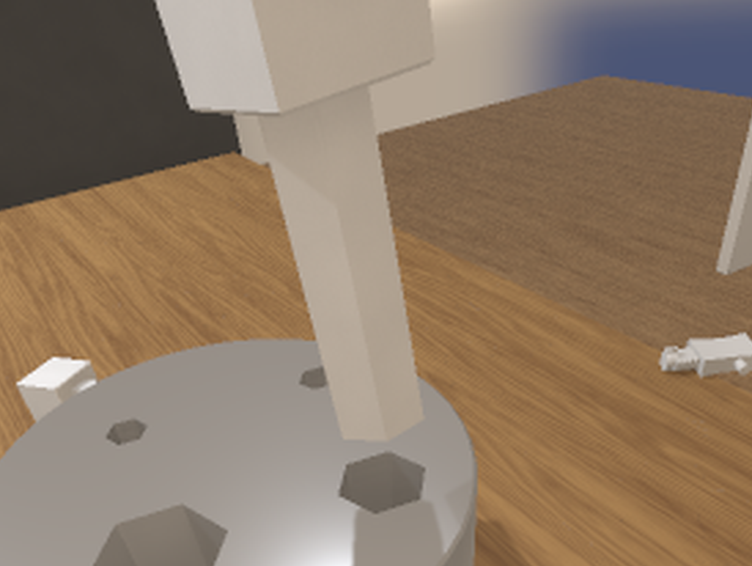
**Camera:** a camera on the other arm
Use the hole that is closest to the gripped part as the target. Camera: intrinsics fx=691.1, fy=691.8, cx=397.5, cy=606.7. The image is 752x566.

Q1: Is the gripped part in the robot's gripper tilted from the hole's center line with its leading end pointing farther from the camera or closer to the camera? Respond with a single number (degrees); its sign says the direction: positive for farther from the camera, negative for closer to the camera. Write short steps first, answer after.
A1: If it were straight, the gripped part would be seen about 54° from end-on
It's seen about 61° from end-on
Its back end leans 61 - 54 = 7° farther from the camera, so its leading end points closer to the camera
So: -7
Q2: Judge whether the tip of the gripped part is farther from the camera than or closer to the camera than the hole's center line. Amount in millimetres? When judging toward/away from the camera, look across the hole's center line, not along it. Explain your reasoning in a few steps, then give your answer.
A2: Leading end at [380, 417], hole at [382, 481]
Gap along the axis ≈ 30.0 mm
Pushed straight in, it lands at [386, 487]
Its miss has a component of 6.5 px closer to the camera
Scale that way ≈ 1.85 px/mm
Offset = 6.5 / 1.85 = 3.5 mm
So: closer, 3.5 mm
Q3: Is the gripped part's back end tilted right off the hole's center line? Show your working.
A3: Leading end at [380, 417]
50 mm back along its center line: [345, 256]
If it were straight, that would be at [366, 261]
The difference has a component of 20.6 px left
At about 3.67 px/mm, that's 20.6 / 3.67 = 5.6 mm
Its back end leans asin(5.6 / 50) = 6° that way, so its leading end points right
So: no
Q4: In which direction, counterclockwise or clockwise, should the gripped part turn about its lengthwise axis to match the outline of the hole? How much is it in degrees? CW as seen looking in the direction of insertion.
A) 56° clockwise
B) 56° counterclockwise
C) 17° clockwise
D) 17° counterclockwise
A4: C
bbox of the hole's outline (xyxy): [339, 452, 424, 512]
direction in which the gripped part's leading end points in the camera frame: [0.17, 0.69, 0.70]
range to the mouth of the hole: 25.5 cm
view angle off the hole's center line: 49°
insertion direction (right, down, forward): [0.05, 0.63, 0.78]
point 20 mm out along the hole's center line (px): [378, 436]
